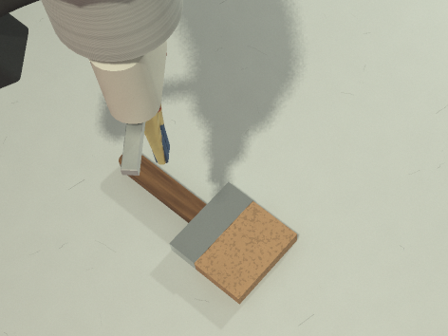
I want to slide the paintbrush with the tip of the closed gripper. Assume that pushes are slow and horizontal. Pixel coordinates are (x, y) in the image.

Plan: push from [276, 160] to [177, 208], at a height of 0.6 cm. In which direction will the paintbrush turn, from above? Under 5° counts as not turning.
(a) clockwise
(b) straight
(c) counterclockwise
c
